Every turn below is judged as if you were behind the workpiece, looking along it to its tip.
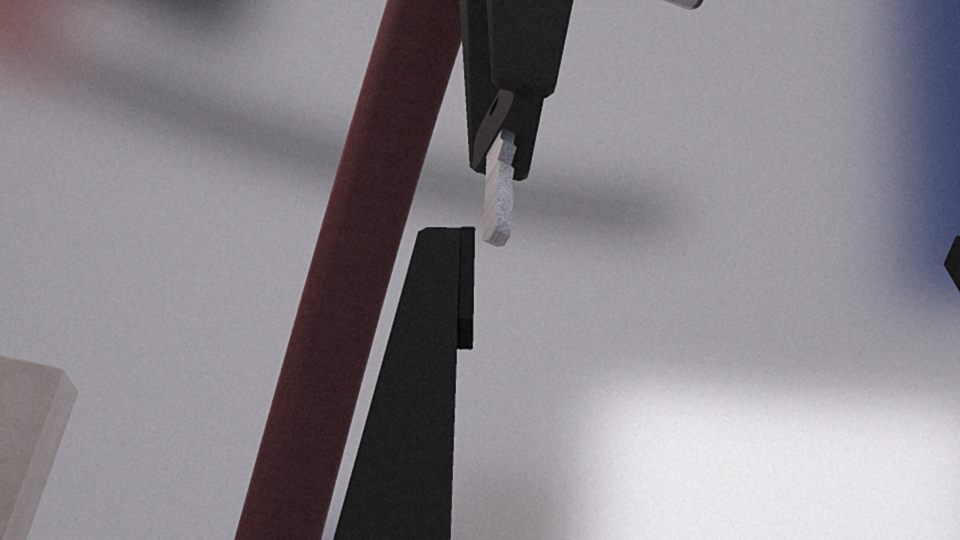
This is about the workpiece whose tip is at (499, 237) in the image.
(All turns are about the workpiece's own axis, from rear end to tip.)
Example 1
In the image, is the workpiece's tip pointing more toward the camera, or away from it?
toward
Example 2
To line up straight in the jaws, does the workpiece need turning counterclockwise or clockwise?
clockwise
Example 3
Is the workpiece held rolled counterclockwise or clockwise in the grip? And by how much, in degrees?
14.5° counterclockwise
